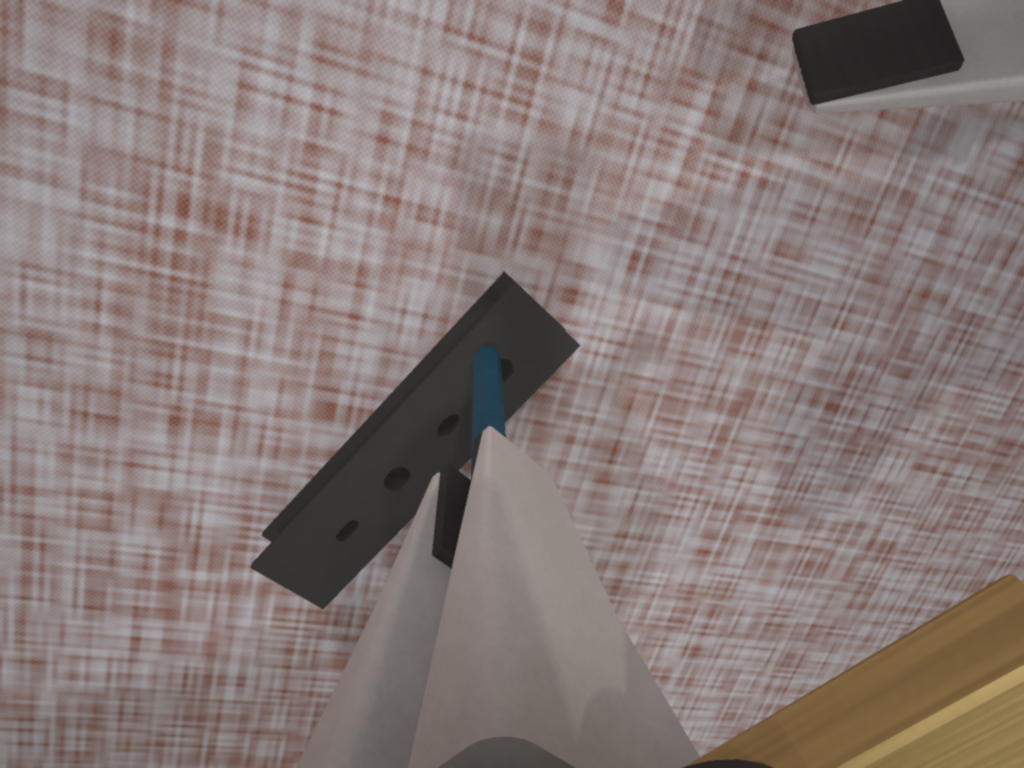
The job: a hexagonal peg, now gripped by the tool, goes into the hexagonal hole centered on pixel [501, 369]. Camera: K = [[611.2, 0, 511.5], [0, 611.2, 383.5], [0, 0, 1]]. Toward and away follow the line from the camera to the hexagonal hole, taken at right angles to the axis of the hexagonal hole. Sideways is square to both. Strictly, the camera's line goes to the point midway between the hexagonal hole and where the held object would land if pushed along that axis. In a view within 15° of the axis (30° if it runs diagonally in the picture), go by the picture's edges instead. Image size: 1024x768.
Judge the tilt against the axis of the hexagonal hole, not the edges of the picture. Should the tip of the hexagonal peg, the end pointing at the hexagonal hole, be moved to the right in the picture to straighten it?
No
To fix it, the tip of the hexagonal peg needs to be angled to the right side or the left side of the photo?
It needs to be angled to the left side.
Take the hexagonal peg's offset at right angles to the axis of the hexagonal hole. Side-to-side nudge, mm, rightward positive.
2.2 mm
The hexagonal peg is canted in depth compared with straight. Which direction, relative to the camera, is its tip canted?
Toward the camera
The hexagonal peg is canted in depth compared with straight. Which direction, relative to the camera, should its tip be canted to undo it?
Away from the camera
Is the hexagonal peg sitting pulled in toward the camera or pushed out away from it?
Pulled in toward the camera, 8.2 mm.
